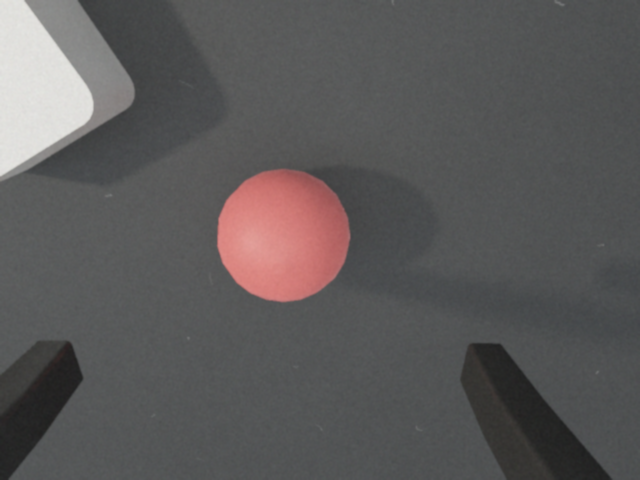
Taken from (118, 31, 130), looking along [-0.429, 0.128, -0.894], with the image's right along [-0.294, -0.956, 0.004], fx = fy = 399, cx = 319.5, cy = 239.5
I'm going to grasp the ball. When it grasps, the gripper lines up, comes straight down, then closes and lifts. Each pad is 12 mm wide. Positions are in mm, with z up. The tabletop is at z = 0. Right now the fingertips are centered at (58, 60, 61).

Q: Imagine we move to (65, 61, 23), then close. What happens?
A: It's held firmly, and lifts cleanly.
